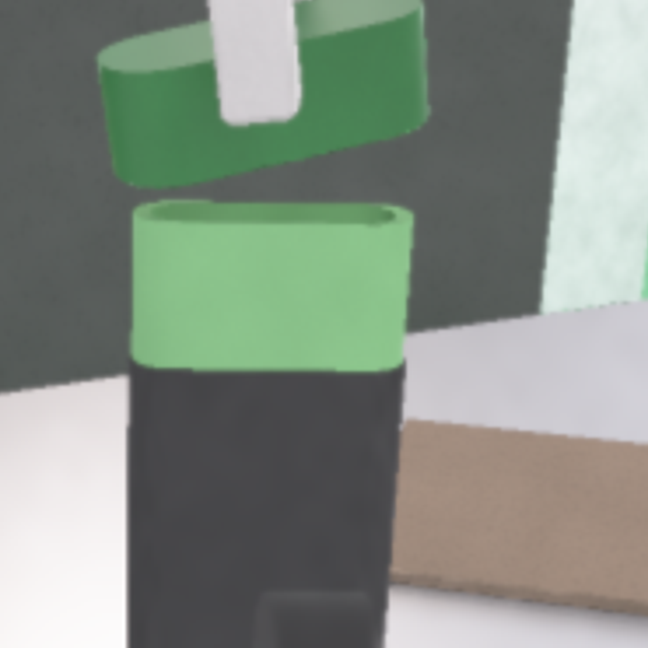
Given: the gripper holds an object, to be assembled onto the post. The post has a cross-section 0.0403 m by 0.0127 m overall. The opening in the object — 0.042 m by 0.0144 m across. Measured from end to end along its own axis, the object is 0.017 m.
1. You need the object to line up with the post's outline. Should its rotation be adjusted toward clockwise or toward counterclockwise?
It should be adjusted toward clockwise.
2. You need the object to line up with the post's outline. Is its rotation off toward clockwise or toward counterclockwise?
It's off toward counterclockwise.
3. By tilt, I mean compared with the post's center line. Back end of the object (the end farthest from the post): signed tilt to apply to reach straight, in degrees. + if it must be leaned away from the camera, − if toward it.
7.4°
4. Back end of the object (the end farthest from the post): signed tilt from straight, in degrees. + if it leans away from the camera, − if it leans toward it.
-7.4°
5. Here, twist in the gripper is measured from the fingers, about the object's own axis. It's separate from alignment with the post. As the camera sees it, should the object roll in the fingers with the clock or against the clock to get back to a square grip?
with the clock
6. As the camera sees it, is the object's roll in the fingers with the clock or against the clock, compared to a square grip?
against the clock
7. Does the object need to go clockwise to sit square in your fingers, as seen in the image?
Yes
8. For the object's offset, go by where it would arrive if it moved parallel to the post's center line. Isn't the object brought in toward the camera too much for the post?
No
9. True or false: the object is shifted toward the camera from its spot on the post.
False
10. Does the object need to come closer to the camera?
Yes.
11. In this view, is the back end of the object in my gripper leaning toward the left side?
Yes
